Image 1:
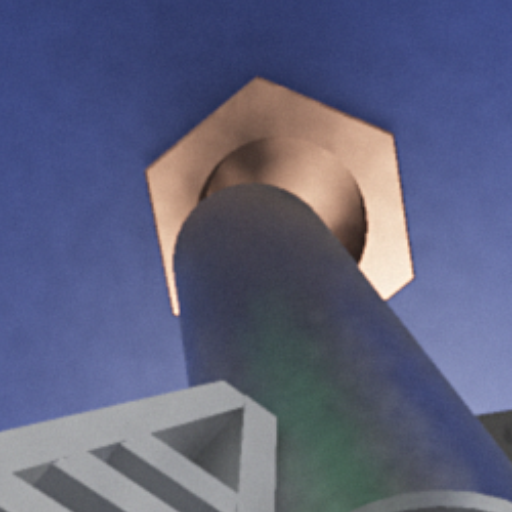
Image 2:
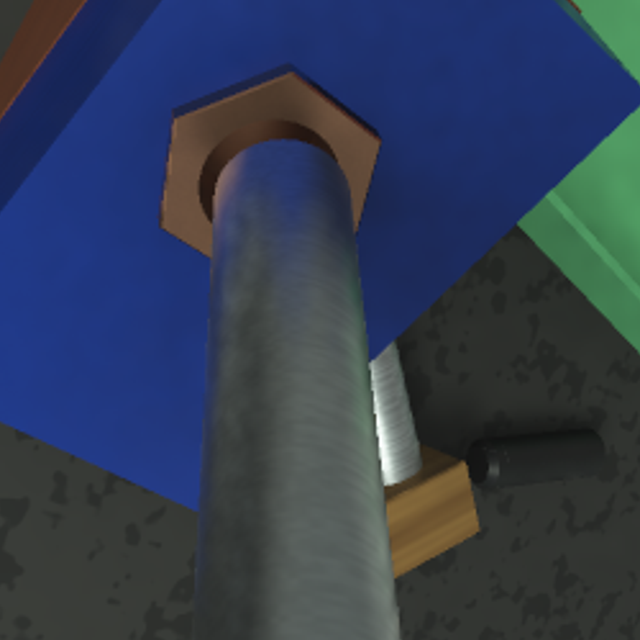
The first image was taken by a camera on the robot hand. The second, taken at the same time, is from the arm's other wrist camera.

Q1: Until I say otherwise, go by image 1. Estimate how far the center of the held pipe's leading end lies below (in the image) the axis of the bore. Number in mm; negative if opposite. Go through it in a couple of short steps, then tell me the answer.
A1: Leading end at (254, 265), bore at (282, 225)
Gap along the axis ≈ 13.4 mm
Pushed straight in, it lands at (258, 254)
Its miss has a component of 29.1 px down in the image
Scale that way ≈ 7.34 px/mm
Offset = 29.1 / 7.34 = 4.0 mm
=> +4.0

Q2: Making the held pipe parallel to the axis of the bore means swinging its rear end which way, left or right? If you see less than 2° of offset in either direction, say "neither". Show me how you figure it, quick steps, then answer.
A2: Leading end at (254, 265)
50 mm back along its center line: (297, 365)
If it were straight, that would be at (236, 323)
The difference has a component of 58.9 px right
At about 10.54 px/mm, that's 58.9 / 10.54 = 5.6 mm
Its rear end leans asin(5.6 / 50) = 6° that way, so its leading end points left
=> Left

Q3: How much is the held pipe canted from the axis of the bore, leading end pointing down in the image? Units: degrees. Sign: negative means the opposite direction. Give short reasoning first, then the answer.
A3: Leading end at (254, 265)
50 mm back along its center line: (297, 365)
If it were straight, that would be at (236, 323)
The difference has a component of 44.1 px down in the image
At about 10.4 px/mm, that's 44.1 / 10.4 = 4.2 mm
Its rear end leans asin(4.2 / 50) = 5° that way, so its leading end points up in the image
=> -5
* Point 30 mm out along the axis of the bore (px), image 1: (278, 246)
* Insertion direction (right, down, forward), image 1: [-0.10, -0.28, 0.95]
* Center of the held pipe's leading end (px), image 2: (282, 201)
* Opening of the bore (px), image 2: (269, 185)
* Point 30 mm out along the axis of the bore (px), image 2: (300, 292)
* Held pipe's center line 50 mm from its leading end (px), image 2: (289, 425)
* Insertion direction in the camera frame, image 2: [-0.17, -0.67, 0.72]
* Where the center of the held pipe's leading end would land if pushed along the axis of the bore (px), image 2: (269, 157)
